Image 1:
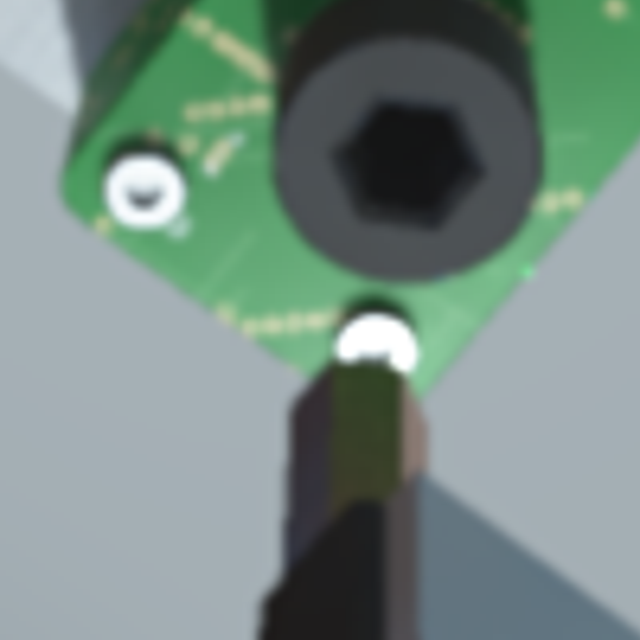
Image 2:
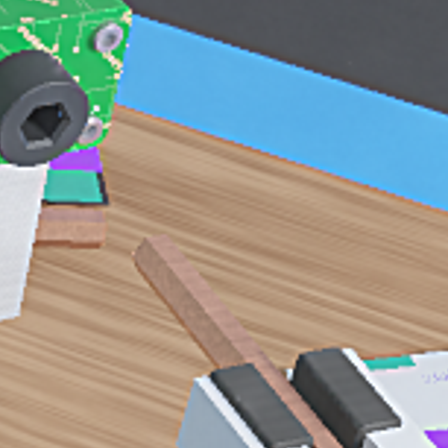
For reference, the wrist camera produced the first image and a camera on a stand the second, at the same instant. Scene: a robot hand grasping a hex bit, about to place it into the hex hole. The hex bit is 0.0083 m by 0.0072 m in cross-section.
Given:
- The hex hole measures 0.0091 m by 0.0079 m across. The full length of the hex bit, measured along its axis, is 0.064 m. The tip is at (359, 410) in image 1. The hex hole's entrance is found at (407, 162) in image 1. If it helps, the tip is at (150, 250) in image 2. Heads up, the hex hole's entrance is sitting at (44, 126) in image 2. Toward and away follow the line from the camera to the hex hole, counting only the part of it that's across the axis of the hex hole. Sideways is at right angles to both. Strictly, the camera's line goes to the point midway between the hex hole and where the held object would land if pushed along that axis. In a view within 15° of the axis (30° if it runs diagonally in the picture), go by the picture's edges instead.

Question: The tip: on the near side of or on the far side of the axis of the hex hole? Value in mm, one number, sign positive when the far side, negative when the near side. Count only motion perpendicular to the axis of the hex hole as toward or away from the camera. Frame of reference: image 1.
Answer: 0.8

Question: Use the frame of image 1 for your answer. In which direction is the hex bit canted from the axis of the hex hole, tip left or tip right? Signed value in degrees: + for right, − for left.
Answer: 0.0

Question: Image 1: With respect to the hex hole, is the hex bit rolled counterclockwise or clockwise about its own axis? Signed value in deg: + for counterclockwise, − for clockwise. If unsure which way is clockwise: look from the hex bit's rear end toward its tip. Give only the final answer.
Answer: -1.9
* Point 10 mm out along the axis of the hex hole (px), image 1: (408, 221)
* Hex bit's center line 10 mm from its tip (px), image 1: (357, 491)
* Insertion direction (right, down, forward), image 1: [0.04, -0.31, 0.95]
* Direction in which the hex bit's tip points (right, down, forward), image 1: [0.04, -0.31, 0.95]
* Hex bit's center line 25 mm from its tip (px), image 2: (222, 339)
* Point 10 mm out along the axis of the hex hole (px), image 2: (70, 157)
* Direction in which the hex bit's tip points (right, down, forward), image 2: [-0.37, -0.62, 0.69]
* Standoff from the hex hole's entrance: 35.8 mm
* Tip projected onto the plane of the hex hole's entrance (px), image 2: (54, 132)
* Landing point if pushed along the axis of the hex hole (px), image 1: (362, 172)

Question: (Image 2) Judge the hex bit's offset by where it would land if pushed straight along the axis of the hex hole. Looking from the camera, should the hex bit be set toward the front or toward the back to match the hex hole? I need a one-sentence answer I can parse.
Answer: It should be set toward the front.
